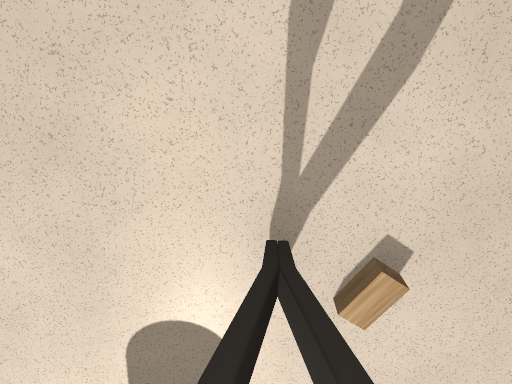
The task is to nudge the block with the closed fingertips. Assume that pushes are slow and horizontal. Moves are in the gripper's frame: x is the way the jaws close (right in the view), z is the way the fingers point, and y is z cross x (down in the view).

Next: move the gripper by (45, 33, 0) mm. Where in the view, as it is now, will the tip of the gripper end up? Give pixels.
(350, 305)

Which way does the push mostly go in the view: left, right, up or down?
right

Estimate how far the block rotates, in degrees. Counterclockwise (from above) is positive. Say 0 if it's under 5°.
36
